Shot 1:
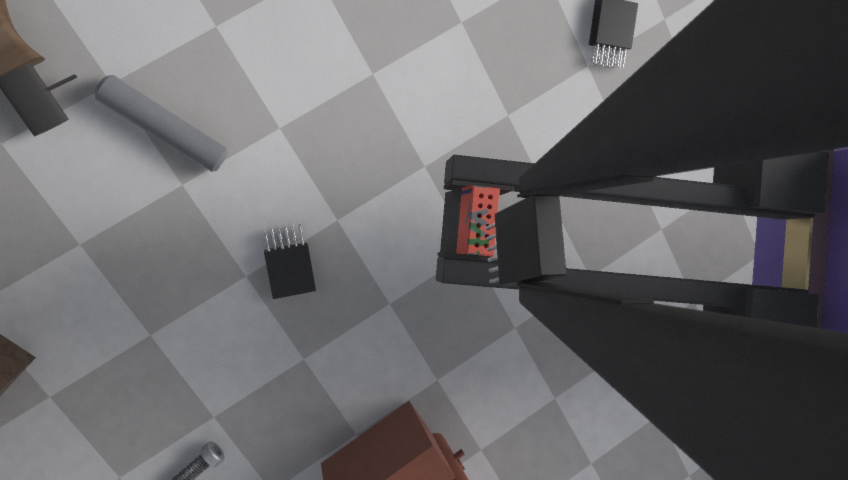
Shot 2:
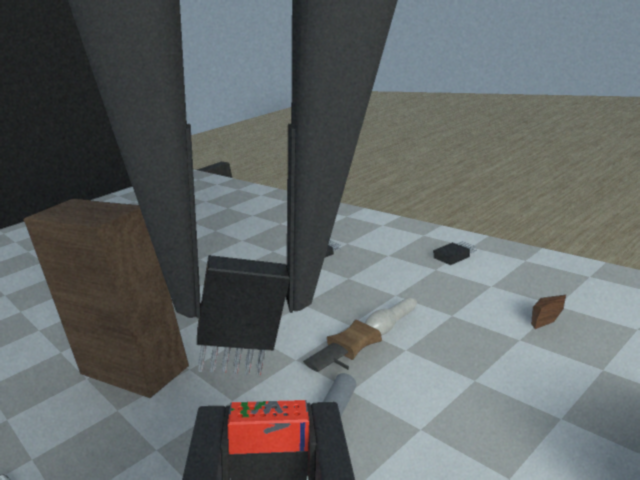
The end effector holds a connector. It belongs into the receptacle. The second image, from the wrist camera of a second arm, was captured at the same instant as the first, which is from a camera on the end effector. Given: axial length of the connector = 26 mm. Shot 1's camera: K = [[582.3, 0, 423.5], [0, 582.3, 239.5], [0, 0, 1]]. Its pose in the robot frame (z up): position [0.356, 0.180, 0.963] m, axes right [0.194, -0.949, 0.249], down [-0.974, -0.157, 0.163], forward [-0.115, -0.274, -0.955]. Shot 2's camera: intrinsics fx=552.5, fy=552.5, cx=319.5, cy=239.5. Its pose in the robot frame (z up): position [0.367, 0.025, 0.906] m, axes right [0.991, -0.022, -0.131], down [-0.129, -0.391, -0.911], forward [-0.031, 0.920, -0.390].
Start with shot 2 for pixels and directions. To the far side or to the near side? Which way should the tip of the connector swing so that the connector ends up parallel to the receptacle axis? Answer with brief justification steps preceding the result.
Tip at (229, 368)
20 mm back along its center line: (244, 290)
If it were straight, that would be at (226, 287)
The difference has a component of 2.5 px to the near side
At about 2.21 px/mm, that's 2.5 / 2.21 = 1.1 mm
Its rear end leans asin(1.1 / 20) = 3° that way, so its tip points to the far side
Answer: Near side
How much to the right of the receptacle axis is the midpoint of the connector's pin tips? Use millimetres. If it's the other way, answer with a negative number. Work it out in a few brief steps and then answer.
Tip at (229, 368), receptacle at (268, 410)
Gap along the axis ≈ 11.0 mm
Pushed straight in, it lands at (231, 409)
Its miss has a component of 37.5 px left
Scale that way ≈ 4.45 px/mm
Offset = 37.5 / 4.45 = 8.4 mm
Answer: -8.4
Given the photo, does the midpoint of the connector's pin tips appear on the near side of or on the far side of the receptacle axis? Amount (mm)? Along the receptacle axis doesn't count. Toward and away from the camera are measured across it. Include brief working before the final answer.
Shot 2: tip at (229, 368), receptacle at (268, 410)
Shot 1: tip at (494, 254), receptacle at (483, 221)
Let g be the gap along the axis, d the offset away from shot 2's camera, and s the offset to the right in shot 2
s ≈ -8.4 mm
In shot 2 it looks 9.1 mm out along the axis: 0.78 g + 0.63 d + 0.03 s = 9.1
In shot 1 it looks 1.8 mm out along the axis: 0.36 g - 0.92 d + 0.13 s = 1.8
Solving: g = 11.0 mm, d = 1.2 mm
Answer: Far side, 1.2 mm
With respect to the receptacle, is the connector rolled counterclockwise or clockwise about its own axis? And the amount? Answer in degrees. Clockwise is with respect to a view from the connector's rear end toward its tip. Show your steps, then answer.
Across its tip, its midline runs from (200, 366) to (258, 370)
Matched to the receptacle, that would run from (200, 365) to (258, 372)
So it's rolled about 5° counterclockwise
Answer: Counterclockwise, 5 deg
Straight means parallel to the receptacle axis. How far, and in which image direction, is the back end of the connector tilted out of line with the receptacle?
10° to the right
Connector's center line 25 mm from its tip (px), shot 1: (548, 235)
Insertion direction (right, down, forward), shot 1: [-0.26, 0.00, 0.97]
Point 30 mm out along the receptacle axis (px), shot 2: (268, 292)
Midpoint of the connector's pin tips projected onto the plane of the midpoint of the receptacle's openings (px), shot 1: (477, 253)
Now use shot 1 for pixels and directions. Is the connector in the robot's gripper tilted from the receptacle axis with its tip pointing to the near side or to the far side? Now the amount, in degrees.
Near side, 4 deg
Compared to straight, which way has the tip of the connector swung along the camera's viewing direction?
Toward the camera
